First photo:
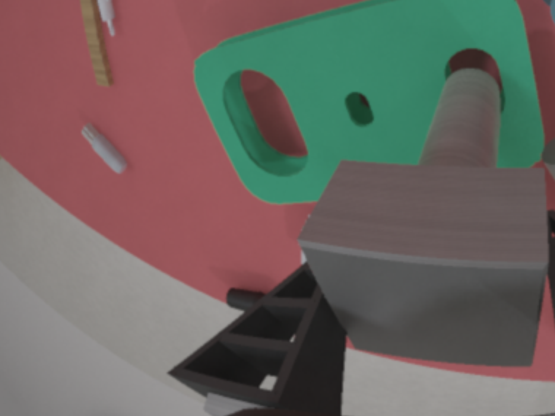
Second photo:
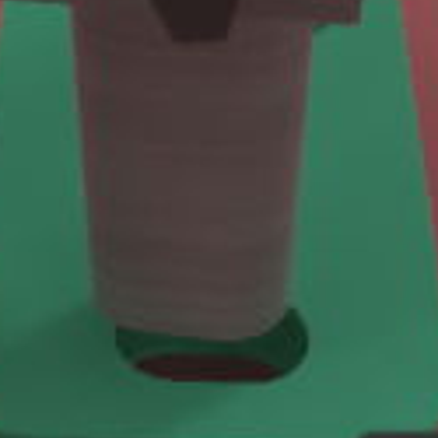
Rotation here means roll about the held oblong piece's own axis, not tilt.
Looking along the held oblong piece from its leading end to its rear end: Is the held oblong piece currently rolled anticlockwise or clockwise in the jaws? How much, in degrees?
anticlockwise, 10.0°

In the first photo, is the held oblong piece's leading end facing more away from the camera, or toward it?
away

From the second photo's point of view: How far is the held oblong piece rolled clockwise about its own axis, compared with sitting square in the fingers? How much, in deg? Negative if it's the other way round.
10.0

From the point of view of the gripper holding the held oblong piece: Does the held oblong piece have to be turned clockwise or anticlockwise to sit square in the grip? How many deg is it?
anticlockwise, 10.0°

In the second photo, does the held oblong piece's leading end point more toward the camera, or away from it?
away

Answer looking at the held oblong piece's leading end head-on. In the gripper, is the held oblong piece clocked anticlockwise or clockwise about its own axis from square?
anticlockwise
